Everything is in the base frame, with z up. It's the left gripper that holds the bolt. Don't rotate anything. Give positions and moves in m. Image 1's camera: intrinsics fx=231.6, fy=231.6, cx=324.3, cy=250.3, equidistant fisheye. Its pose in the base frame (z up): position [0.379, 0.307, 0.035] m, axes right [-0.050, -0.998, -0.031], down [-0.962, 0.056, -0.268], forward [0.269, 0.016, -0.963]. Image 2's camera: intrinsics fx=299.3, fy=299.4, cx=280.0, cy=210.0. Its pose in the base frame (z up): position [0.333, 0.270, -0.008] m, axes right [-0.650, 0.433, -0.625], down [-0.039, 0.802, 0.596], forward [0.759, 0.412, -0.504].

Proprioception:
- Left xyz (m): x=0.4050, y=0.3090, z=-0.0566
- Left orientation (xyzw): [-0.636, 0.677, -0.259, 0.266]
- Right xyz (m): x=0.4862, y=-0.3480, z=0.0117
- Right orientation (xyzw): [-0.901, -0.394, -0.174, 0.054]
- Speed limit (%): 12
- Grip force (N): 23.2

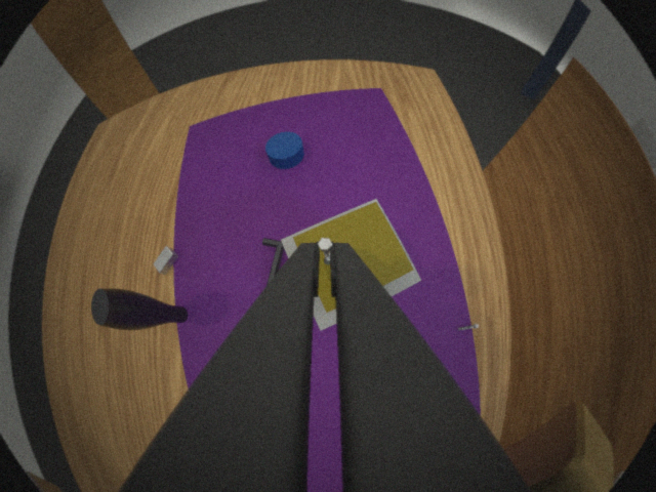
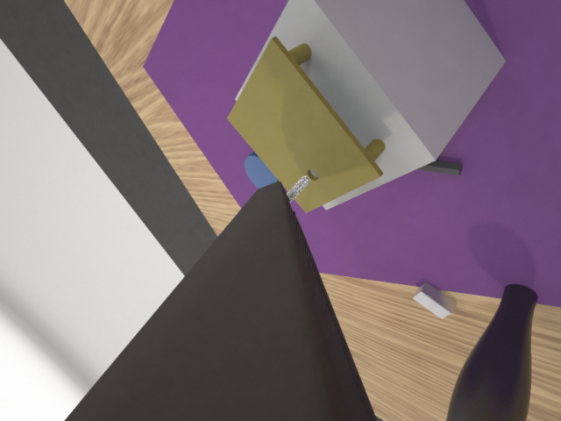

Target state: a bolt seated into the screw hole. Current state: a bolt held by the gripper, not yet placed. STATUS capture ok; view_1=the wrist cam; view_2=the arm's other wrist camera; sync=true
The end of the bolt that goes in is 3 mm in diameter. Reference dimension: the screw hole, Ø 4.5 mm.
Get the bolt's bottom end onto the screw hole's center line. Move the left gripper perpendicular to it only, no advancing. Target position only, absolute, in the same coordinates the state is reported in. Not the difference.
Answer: x=0.4048, y=0.3094, z=-0.0566
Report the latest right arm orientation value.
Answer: [-0.901, -0.394, -0.174, 0.054]
